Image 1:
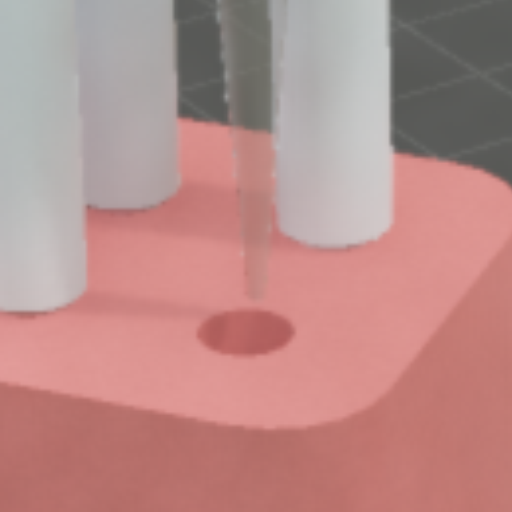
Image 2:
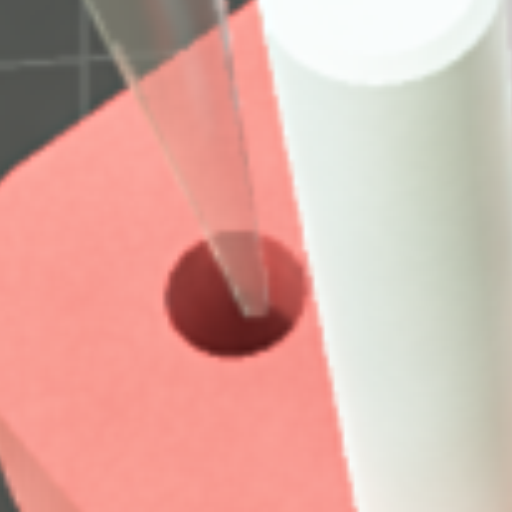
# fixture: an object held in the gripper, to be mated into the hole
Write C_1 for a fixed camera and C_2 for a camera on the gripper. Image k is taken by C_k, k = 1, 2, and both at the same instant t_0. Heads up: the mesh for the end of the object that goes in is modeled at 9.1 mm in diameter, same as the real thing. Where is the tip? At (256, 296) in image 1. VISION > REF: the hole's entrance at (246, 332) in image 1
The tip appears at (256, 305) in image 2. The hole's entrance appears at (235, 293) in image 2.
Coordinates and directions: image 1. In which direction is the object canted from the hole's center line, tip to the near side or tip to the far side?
Far side

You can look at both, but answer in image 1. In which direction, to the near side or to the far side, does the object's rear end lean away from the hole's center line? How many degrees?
Near side, 2°

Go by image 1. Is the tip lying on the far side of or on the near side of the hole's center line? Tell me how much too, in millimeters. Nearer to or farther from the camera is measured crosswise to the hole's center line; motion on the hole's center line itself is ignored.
Far side, 2 mm

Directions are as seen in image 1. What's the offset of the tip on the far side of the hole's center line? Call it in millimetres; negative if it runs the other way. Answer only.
+2

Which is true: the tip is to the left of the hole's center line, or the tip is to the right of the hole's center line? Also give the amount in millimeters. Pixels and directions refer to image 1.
Right, 1 mm

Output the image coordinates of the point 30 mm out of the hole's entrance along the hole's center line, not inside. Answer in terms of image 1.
(236, 53)

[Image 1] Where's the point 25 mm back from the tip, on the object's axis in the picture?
(253, 69)

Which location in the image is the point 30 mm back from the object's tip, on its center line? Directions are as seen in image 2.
(180, 69)

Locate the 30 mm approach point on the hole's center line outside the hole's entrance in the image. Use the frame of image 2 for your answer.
(180, 62)

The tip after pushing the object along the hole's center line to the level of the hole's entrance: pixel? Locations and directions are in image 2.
(260, 322)

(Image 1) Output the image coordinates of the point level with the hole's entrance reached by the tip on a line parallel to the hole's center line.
(257, 319)

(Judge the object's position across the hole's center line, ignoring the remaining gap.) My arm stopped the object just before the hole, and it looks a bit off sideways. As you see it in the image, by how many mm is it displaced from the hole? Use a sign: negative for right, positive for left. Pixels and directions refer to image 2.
-1 mm

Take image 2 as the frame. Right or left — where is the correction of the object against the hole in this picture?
Left
